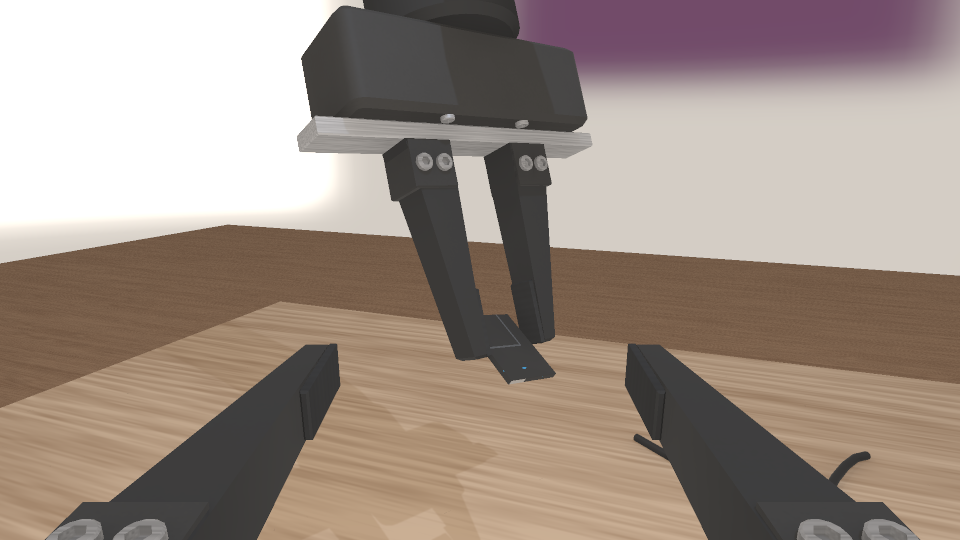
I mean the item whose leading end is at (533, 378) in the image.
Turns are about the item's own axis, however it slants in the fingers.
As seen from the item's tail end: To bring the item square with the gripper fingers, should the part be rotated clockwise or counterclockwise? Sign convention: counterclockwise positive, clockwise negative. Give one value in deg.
-10
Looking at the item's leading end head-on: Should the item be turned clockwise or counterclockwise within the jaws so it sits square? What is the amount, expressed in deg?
counterclockwise, 10 degrees
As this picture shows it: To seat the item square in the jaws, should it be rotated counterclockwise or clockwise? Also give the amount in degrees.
counterclockwise, 10 degrees
